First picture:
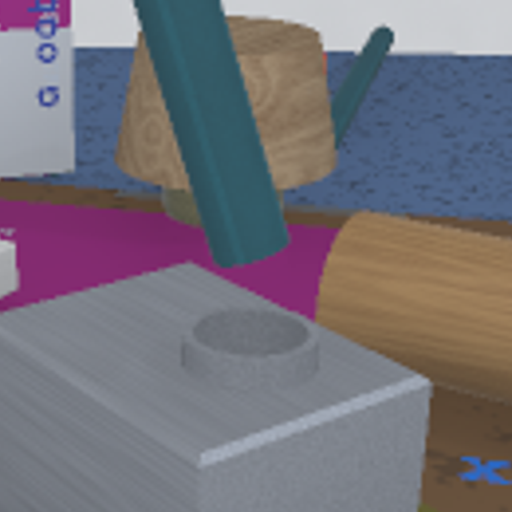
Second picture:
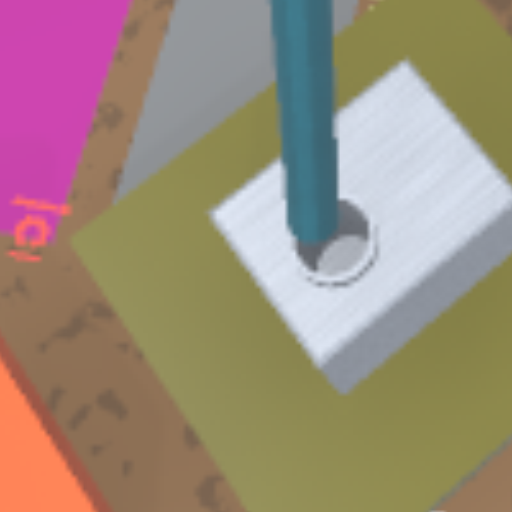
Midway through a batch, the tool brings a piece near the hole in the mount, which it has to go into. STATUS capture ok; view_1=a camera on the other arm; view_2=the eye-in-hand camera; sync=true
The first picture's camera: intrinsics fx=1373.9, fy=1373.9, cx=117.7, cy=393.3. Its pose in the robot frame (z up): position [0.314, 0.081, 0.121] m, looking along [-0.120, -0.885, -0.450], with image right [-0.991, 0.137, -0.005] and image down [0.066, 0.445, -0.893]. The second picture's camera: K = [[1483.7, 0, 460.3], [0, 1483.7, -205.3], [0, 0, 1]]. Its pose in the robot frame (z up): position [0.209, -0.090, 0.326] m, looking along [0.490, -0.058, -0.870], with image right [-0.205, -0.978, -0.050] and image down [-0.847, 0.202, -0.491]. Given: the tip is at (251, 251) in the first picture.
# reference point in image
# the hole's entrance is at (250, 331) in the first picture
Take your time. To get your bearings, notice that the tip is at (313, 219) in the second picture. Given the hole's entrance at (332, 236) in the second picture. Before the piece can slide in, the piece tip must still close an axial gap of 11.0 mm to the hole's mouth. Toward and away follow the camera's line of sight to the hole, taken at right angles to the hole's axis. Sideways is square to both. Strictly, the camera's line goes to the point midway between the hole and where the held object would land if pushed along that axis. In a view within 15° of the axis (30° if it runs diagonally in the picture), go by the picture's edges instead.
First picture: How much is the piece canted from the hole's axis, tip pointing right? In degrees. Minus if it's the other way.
18.3
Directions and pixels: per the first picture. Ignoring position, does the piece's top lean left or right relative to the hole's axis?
left
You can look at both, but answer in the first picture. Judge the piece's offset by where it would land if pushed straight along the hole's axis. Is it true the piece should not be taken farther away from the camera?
No
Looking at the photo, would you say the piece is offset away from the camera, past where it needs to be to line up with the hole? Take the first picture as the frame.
No
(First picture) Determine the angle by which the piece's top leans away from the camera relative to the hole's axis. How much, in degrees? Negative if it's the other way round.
4.4
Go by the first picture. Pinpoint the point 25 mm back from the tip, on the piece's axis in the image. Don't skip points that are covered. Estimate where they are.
(188, 40)
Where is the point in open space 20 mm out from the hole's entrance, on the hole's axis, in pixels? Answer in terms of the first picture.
(257, 171)
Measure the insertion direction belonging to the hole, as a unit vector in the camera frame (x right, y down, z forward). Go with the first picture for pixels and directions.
[0.00, 0.89, 0.45]
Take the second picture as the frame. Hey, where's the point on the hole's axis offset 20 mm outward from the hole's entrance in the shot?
(317, 209)
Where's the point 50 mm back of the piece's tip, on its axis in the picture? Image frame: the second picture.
(303, 41)
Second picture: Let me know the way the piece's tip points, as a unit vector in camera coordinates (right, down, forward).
[-0.04, 0.74, 0.67]
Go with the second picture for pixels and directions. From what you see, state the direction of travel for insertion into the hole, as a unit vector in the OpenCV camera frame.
[0.05, 0.49, 0.87]
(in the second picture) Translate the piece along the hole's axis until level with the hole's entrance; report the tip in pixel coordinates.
(321, 234)
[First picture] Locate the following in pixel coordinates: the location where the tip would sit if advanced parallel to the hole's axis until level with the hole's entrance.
(248, 338)
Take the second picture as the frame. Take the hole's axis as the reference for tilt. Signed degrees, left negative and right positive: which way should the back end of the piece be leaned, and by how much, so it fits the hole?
-13.4°
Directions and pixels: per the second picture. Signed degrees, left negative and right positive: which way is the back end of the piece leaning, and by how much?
+13.4°
